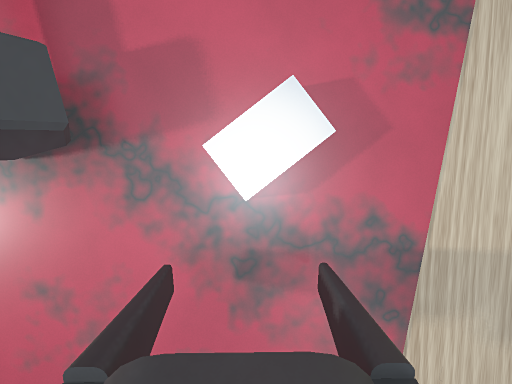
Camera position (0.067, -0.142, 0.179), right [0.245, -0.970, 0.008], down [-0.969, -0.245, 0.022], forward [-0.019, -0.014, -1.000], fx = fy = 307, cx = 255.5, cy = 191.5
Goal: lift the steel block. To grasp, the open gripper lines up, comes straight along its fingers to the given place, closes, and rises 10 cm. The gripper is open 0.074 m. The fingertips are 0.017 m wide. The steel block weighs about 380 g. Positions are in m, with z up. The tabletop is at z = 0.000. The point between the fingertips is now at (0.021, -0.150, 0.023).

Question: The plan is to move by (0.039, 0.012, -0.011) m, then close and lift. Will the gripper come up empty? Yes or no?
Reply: Yes

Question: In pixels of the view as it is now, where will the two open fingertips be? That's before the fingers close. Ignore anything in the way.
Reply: (173, 197) and (309, 196)

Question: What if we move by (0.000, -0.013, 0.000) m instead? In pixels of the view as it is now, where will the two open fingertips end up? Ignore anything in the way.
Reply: (197, 284) and (342, 282)

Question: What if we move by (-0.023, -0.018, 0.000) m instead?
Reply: (196, 329) and (340, 328)

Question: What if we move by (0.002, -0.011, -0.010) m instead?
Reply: (197, 274) and (334, 273)

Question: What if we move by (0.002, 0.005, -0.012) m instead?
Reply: (170, 265) and (305, 264)
